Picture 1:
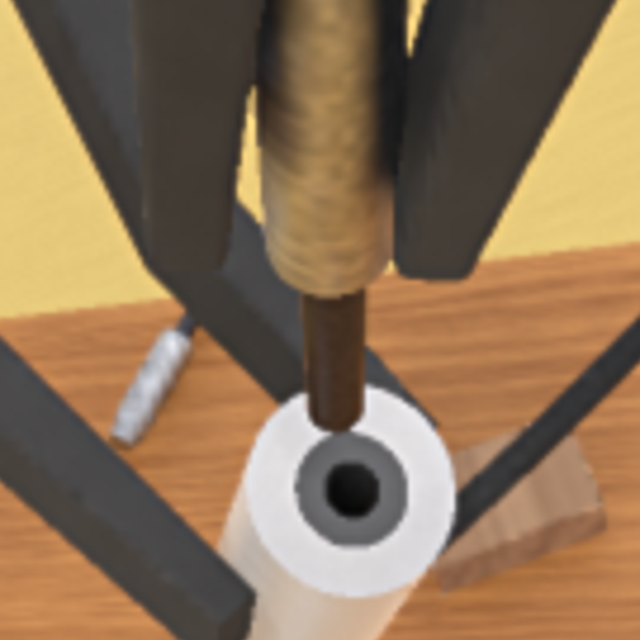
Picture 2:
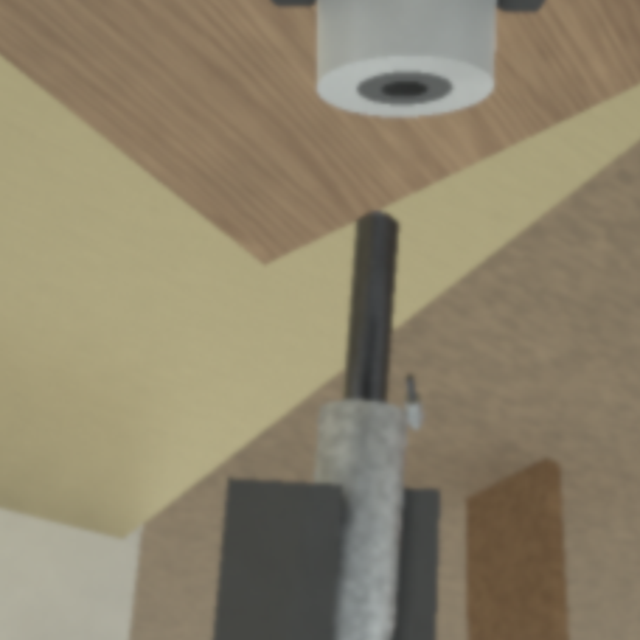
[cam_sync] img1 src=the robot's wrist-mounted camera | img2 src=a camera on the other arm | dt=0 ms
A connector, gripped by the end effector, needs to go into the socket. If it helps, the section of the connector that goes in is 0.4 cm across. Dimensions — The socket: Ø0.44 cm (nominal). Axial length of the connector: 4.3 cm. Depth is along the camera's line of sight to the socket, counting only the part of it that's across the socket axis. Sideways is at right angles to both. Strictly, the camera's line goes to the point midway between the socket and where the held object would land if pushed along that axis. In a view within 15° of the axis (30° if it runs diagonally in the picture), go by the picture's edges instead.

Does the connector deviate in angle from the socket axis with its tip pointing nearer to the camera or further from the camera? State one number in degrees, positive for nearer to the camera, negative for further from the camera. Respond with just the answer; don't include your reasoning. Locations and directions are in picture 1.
0
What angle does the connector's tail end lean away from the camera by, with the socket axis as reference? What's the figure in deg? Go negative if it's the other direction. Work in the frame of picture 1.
0
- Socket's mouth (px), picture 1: [351, 490]
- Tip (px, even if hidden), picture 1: [336, 411]
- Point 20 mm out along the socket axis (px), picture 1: [419, 362]
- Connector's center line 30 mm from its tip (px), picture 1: [329, 72]
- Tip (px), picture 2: [378, 218]
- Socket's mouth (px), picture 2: [404, 88]
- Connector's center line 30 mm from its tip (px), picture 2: [354, 547]
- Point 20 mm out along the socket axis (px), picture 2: [400, 312]
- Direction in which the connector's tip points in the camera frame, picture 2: [0.08, -0.99, 0.11]
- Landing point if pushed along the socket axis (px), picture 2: [380, 77]
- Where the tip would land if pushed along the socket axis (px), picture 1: [302, 484]
